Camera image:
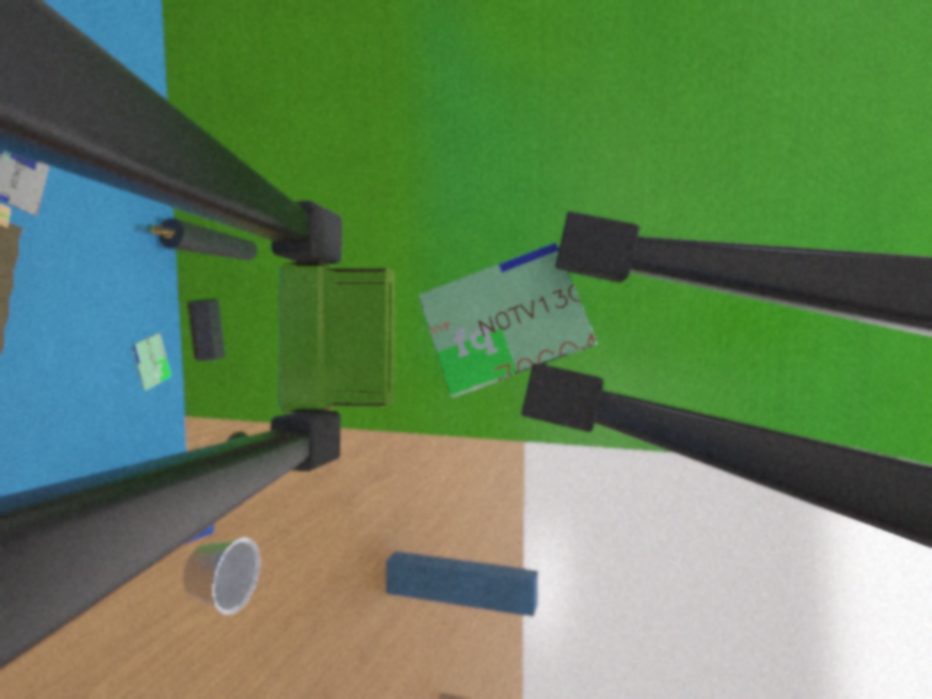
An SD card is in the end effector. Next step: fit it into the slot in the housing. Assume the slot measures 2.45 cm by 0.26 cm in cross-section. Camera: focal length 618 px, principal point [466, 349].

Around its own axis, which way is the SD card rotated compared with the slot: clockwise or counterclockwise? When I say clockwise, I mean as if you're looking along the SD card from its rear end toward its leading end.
clockwise

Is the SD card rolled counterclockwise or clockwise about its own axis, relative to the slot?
clockwise

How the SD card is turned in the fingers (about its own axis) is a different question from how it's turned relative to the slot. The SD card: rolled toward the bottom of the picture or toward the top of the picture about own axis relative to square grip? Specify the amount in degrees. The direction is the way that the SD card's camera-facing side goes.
up, 17 degrees

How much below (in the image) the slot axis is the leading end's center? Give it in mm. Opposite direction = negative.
1.7

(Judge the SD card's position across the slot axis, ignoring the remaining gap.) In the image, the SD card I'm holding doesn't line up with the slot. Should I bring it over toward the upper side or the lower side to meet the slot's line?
upper

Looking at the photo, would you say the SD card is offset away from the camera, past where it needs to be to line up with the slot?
No

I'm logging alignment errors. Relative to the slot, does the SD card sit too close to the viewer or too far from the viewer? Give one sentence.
It sits too close to the viewer.

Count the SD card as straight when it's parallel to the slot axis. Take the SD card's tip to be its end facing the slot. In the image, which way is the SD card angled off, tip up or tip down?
Tip down

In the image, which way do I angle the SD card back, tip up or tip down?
Tip up
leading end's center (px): [435, 345]
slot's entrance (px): [389, 337]
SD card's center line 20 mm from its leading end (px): [522, 312]
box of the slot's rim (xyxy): [388, 282, 391, 392]
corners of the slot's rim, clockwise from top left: [388, 282], [391, 283], [390, 391], [388, 392]
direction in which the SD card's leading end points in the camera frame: [-0.93, 0.35, 0.10]
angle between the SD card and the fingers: 33 degrees
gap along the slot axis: 11.1 mm
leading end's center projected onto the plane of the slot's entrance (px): [384, 345]
